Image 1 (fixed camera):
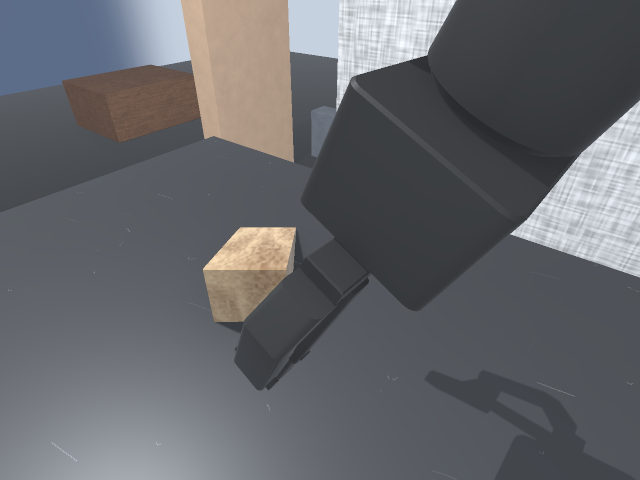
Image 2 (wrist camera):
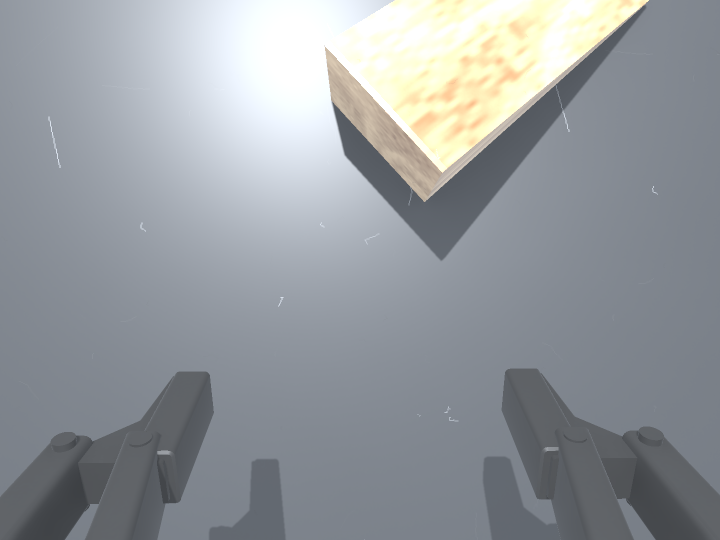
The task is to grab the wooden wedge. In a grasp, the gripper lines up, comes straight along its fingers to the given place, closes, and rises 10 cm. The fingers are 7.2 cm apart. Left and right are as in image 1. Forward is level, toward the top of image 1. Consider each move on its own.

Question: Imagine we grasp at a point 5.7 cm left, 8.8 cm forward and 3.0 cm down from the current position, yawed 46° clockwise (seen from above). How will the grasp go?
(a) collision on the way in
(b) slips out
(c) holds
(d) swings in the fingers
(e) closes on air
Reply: e

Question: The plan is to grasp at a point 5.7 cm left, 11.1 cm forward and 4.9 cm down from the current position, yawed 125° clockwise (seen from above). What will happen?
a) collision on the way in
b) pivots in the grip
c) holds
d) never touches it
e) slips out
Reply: a

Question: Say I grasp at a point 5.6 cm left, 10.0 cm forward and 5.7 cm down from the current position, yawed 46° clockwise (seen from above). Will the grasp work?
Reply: Yes

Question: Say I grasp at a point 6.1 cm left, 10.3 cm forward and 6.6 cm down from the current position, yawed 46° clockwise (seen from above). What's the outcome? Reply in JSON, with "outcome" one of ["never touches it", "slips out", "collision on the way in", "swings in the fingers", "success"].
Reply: {"outcome": "success"}

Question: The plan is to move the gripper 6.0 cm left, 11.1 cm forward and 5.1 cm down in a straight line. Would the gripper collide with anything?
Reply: Yes.

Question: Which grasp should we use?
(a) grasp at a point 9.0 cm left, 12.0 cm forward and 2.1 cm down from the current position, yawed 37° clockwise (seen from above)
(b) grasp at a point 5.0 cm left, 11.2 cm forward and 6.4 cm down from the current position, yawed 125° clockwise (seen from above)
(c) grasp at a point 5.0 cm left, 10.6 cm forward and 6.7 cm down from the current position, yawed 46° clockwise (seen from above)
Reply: (c)

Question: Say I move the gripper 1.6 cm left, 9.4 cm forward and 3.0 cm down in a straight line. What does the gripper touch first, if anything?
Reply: The wooden wedge
